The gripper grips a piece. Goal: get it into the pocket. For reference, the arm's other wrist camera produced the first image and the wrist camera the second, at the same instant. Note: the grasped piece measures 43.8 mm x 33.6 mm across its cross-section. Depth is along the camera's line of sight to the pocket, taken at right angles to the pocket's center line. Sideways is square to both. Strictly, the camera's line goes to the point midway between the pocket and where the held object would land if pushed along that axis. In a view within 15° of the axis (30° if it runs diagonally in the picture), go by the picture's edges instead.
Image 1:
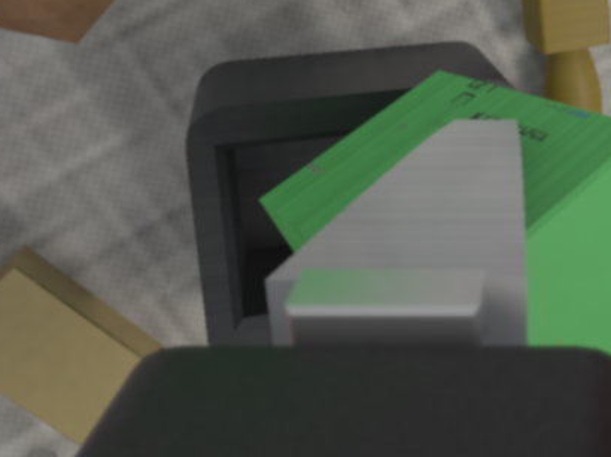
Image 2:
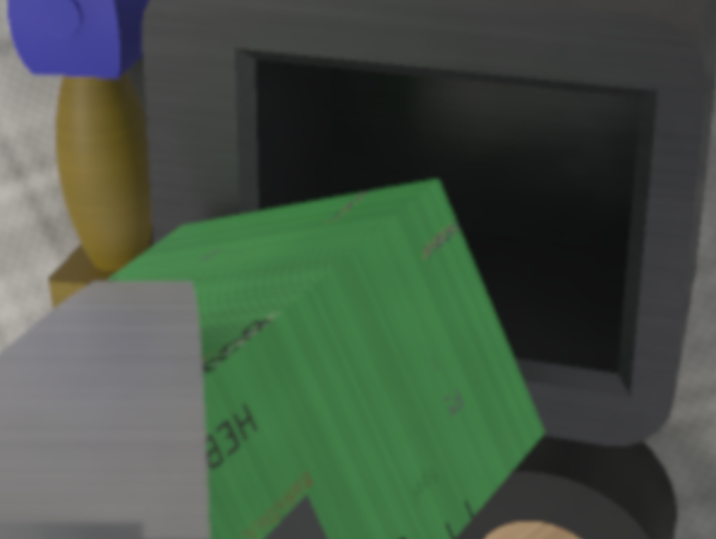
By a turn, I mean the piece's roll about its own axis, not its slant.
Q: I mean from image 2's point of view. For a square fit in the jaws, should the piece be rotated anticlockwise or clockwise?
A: clockwise

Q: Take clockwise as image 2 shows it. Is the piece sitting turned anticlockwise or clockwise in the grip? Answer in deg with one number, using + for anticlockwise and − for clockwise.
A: 22

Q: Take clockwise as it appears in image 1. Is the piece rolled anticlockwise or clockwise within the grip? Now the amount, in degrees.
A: 22° anticlockwise

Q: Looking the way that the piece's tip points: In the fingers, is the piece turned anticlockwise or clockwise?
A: anticlockwise
